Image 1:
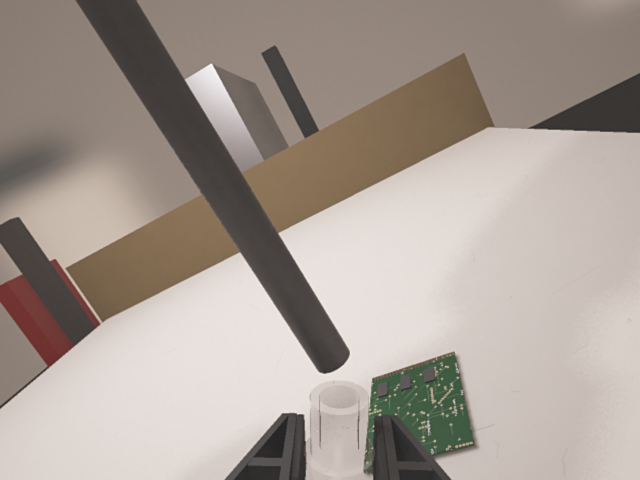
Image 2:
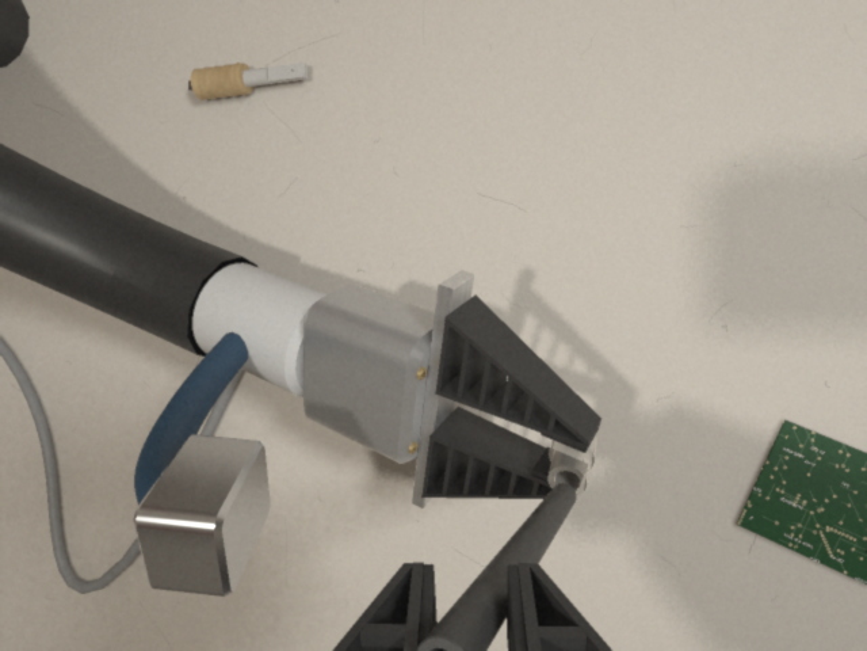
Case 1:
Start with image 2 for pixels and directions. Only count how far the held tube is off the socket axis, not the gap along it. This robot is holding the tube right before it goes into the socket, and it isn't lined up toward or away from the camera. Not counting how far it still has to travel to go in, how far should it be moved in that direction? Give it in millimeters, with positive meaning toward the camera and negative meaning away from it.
-1.3 mm

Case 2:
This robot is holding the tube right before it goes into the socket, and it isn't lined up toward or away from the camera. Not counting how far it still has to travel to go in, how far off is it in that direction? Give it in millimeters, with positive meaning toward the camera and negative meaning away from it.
+1.3 mm

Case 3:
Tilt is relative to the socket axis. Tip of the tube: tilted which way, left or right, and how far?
5.8° to the right

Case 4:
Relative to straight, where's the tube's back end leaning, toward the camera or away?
It's leaning toward the camera.

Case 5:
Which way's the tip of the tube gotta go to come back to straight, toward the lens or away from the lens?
Toward
